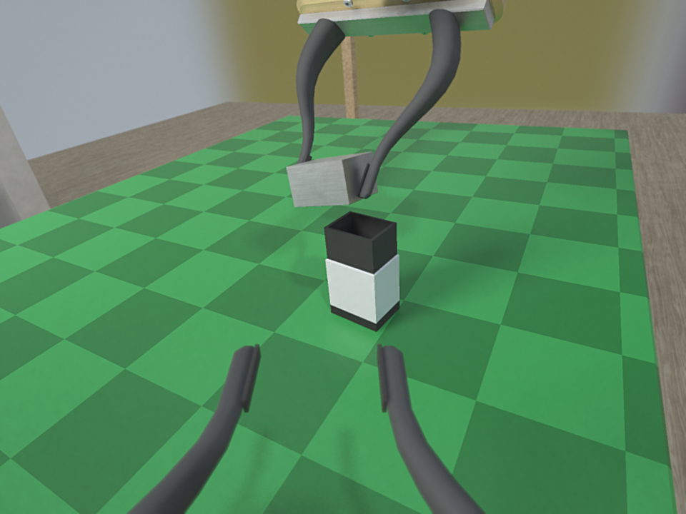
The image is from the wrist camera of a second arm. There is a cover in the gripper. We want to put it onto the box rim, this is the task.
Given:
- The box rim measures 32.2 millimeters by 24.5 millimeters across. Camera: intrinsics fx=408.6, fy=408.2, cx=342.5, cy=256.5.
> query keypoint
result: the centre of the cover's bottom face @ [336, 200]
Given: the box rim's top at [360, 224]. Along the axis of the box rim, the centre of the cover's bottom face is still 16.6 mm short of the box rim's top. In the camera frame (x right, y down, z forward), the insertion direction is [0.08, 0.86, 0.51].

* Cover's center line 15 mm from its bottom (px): [331, 171]
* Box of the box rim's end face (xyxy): [323, 210, 396, 241]
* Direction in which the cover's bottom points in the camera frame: [0.17, 0.94, 0.29]
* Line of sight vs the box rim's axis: 64°
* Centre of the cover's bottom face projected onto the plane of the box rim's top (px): [339, 228]
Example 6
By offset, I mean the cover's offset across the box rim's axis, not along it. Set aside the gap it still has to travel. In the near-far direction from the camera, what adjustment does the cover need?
Move it farther from the camera.
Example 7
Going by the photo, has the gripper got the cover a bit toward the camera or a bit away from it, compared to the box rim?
A bit toward the camera, 2.0 mm.
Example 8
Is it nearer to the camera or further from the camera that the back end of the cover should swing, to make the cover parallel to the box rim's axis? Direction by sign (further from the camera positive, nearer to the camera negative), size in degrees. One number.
-14
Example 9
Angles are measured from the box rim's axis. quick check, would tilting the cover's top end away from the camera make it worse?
yes
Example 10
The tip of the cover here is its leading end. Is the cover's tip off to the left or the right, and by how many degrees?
The right, 5°
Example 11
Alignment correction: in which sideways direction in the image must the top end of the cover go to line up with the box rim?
Right
